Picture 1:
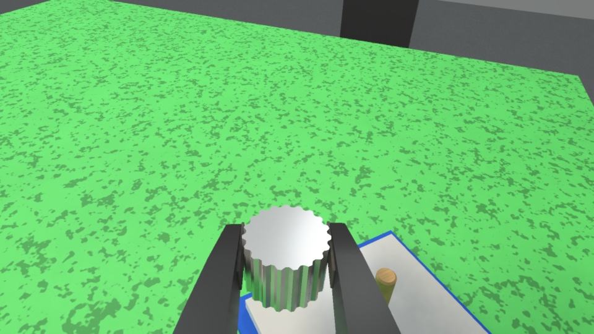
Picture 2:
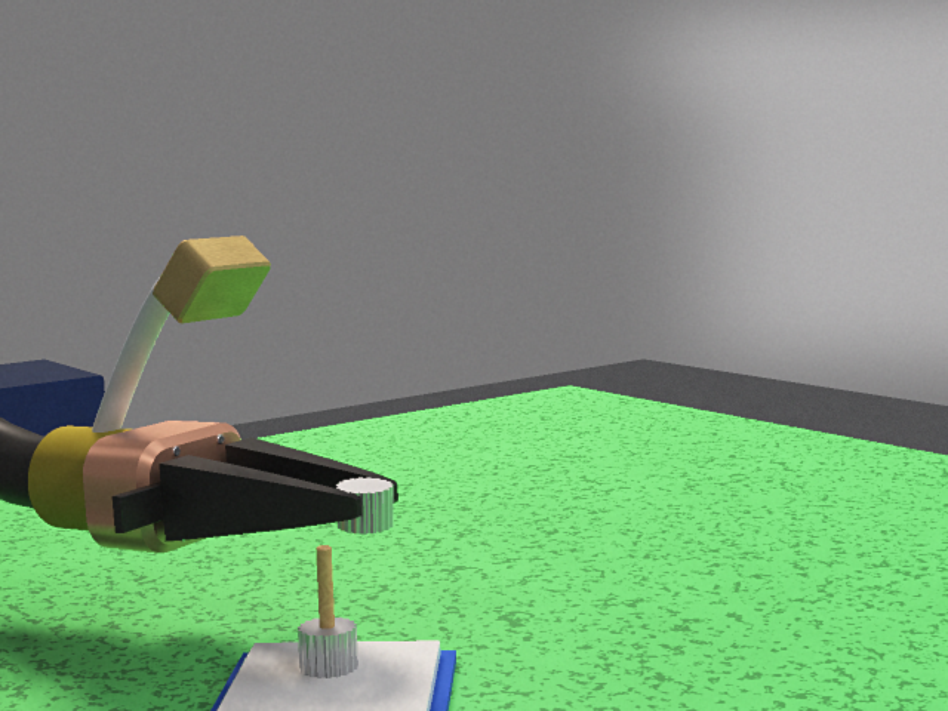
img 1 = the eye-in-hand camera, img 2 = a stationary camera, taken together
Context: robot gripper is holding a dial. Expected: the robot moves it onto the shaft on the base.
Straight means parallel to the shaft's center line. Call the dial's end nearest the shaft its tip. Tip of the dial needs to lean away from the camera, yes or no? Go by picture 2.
No
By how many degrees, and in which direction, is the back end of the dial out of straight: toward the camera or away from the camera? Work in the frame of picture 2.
2.4°, toward the camera
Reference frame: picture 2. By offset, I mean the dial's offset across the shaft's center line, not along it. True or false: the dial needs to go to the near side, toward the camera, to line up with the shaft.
True
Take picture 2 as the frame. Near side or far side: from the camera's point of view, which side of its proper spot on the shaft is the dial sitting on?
Far side
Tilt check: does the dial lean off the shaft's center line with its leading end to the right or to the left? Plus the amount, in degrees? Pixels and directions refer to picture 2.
1.4 degrees left
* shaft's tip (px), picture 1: (386, 275)
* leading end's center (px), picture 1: (284, 276)
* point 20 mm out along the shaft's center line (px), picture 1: (398, 236)
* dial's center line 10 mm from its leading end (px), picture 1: (285, 256)
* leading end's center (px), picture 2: (365, 525)
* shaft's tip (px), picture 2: (323, 546)
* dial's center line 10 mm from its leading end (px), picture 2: (364, 505)
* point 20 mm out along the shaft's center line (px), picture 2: (321, 504)
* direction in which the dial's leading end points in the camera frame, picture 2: [0.00, 0.98, 0.19]
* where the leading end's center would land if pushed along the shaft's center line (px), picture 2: (365, 527)
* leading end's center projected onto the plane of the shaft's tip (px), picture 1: (284, 277)
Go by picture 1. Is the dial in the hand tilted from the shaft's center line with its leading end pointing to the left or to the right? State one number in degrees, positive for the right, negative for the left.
-0.5
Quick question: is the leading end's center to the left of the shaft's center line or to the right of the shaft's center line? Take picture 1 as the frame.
left
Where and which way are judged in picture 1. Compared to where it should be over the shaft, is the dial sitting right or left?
left
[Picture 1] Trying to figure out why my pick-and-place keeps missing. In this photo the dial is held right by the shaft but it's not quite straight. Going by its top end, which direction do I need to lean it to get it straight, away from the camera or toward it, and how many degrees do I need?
Toward the camera, 2.8°
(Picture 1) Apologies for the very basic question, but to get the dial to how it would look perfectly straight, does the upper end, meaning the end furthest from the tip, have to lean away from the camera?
No
